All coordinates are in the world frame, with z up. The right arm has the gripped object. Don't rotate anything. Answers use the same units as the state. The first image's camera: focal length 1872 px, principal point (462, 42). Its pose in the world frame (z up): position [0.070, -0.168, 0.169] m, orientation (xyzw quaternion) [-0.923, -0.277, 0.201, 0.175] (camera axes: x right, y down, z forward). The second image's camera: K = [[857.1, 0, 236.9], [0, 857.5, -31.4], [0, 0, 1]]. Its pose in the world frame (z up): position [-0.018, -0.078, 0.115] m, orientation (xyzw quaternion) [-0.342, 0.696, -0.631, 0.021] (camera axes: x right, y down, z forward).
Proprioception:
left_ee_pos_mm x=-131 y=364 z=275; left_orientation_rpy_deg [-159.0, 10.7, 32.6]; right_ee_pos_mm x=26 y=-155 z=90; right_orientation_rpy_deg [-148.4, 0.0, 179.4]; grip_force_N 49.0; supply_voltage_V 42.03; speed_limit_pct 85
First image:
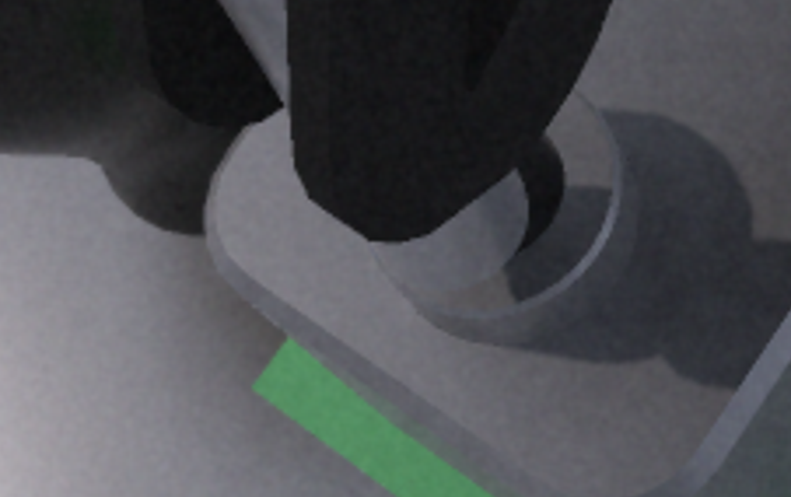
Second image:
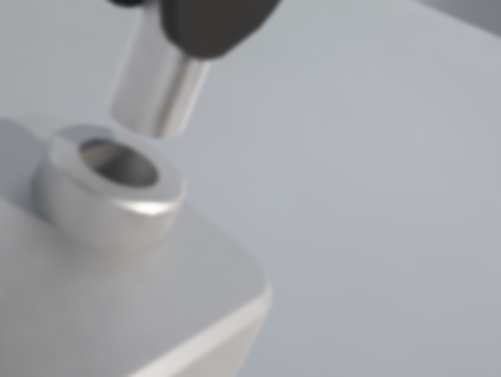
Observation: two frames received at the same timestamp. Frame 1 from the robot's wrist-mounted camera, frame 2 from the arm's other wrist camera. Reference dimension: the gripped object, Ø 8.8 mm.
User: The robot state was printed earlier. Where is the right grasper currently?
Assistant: x=26 y=-155 z=90

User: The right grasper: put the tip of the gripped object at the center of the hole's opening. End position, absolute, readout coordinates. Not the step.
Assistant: x=25 y=-152 z=85
